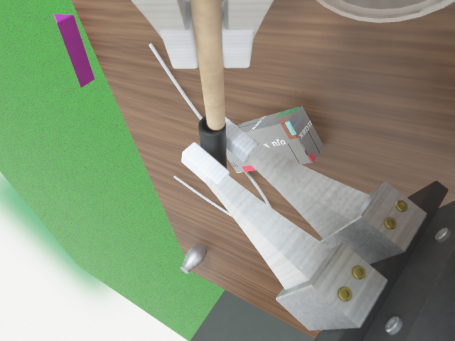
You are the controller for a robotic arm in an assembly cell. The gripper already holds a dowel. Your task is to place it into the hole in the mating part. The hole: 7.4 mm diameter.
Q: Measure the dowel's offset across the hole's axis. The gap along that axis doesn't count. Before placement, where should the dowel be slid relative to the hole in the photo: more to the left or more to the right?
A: It should be slid more to the left.

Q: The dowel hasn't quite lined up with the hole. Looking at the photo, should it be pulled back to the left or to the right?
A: It should be pulled back to the left.

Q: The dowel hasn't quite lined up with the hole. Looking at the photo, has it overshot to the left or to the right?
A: It has overshot to the right.

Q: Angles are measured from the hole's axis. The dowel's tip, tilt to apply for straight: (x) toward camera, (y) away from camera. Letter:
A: x
